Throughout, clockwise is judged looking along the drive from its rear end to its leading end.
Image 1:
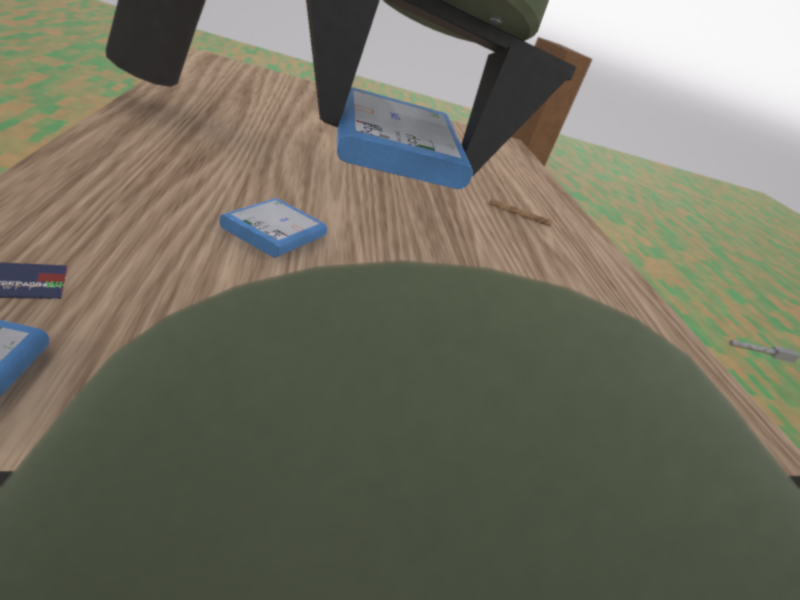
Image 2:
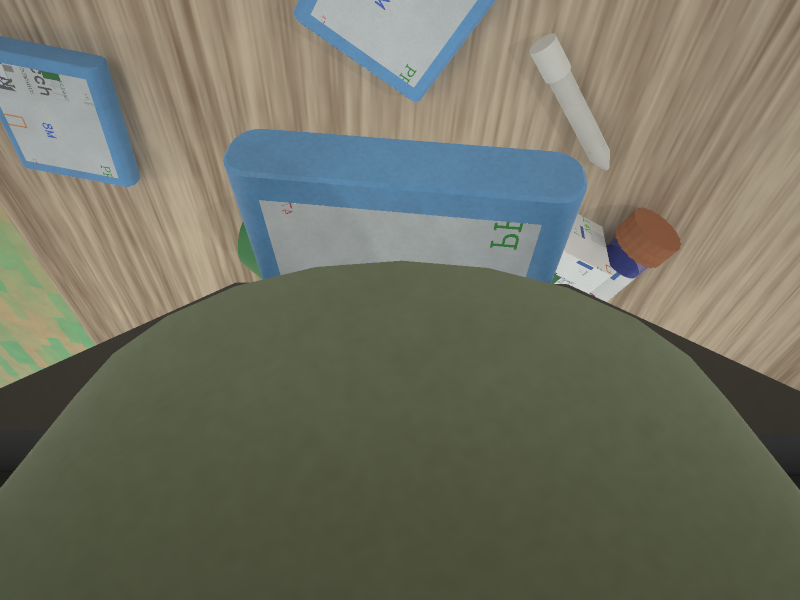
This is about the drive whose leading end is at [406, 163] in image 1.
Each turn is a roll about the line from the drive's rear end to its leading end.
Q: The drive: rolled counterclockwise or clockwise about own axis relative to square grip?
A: Clockwise
